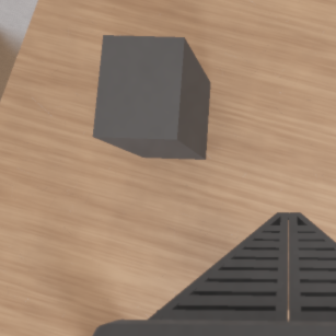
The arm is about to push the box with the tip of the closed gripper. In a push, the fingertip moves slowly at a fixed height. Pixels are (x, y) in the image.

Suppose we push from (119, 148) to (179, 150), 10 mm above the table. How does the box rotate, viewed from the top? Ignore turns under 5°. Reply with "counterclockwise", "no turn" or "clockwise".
counterclockwise
